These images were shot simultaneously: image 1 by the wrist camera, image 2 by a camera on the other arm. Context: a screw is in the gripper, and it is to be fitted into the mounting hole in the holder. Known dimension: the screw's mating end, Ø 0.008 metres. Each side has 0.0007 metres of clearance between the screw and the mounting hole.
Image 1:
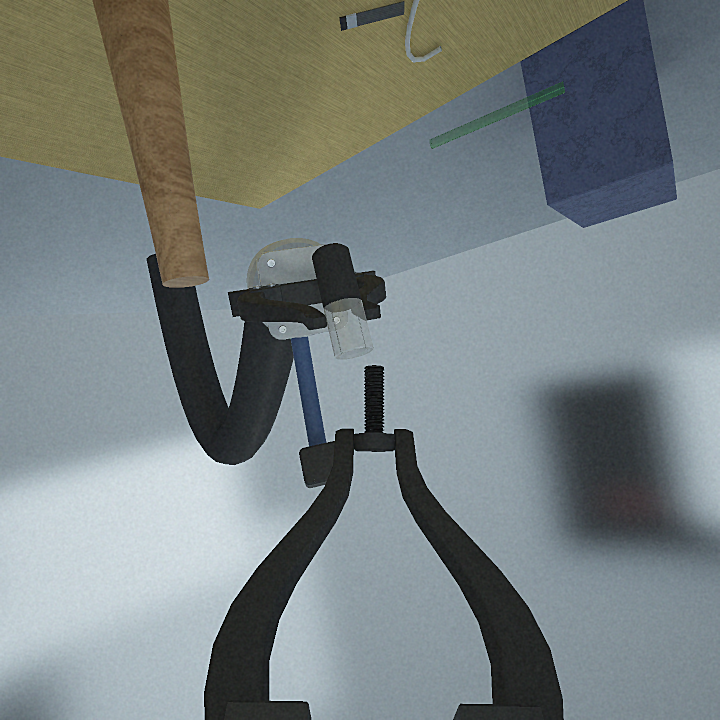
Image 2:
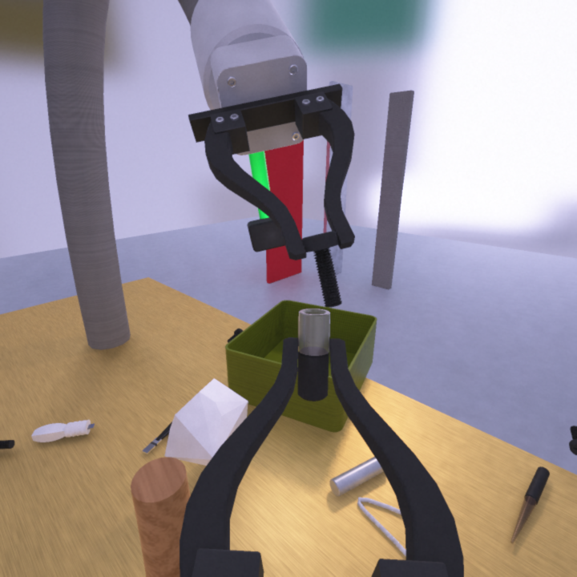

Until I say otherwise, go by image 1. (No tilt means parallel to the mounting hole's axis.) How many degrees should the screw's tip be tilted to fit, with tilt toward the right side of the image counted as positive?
-14°

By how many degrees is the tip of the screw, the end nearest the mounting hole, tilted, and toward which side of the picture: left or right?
14° to the right

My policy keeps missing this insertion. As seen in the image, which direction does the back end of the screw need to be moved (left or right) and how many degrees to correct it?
Right, 14 degrees

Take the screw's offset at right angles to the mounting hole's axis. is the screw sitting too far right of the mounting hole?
yes

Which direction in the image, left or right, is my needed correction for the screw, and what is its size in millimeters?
Left, 6.1 mm

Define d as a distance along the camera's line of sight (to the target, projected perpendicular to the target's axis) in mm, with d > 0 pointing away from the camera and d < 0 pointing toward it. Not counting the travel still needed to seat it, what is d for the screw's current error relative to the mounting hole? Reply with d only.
9.3
